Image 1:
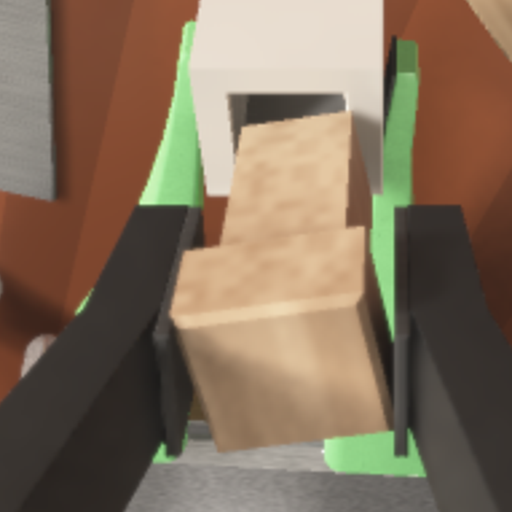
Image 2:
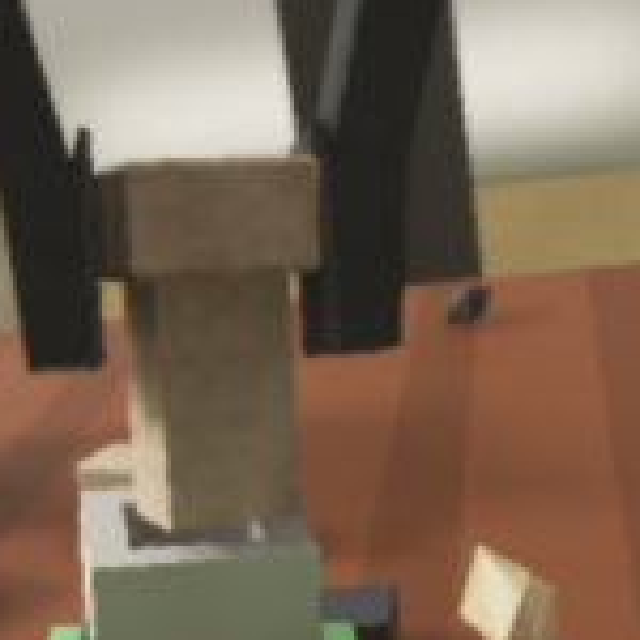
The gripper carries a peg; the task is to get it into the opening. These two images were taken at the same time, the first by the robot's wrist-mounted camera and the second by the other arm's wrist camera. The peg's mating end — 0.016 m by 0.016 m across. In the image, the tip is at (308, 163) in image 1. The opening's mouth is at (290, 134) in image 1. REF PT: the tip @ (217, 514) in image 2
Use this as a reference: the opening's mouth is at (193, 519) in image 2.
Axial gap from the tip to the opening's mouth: 2.0 mm
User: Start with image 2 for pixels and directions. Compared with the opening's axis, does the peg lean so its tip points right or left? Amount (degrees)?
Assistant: Right, 1°
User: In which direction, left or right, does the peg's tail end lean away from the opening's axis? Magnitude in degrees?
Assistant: Left, 1°
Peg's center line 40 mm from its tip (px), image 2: (197, 178)
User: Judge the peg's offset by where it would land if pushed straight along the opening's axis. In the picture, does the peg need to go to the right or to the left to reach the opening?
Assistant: It needs to go to the left.
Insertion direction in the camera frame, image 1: [0.00, -0.66, 0.75]
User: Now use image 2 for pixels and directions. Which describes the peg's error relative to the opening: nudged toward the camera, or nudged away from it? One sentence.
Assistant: It's nudged toward the camera.
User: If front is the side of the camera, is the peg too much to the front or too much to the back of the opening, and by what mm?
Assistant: Too much to the front, 3.7 mm.
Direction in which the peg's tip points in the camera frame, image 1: [0.00, -0.50, 0.87]
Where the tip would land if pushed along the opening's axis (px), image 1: (309, 153)
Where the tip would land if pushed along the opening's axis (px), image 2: (217, 529)
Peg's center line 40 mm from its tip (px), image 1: (287, 370)
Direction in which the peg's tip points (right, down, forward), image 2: [0.05, 0.99, 0.11]
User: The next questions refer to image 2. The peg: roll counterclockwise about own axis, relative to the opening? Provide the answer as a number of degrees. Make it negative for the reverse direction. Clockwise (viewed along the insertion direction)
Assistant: +10
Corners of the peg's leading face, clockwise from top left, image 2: (136, 512), (259, 499), (302, 516), (170, 530)
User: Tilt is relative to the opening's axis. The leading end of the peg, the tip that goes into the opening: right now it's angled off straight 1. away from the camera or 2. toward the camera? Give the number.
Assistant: 2
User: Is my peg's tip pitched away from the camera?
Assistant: No.
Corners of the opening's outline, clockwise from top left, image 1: (229, 94), (344, 94), (347, 172), (238, 172)
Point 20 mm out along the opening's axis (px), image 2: (186, 362)
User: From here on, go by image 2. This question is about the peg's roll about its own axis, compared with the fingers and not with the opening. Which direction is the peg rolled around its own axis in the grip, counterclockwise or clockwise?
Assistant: Counterclockwise
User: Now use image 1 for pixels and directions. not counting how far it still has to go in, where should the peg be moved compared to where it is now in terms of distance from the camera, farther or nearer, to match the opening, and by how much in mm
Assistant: nearer, 3.7 mm
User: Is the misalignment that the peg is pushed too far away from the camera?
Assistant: Yes
